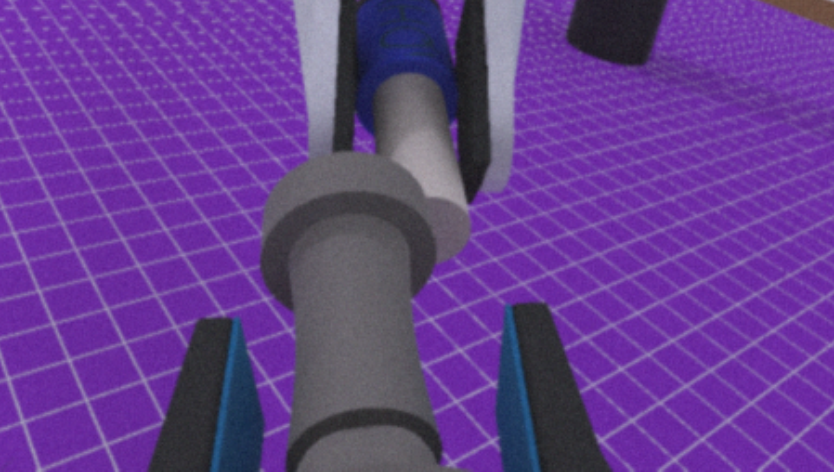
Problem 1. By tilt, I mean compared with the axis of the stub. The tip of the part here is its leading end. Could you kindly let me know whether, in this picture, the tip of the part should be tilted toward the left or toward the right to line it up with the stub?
The tip should be tilted toward the right.
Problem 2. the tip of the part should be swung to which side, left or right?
right
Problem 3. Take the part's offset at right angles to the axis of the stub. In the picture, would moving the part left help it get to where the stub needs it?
No
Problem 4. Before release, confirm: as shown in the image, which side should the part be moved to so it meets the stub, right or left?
Right
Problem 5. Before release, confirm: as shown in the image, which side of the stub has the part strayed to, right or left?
Left
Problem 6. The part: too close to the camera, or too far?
Too close
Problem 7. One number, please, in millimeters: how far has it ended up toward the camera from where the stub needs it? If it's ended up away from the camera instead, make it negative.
+4.6 mm
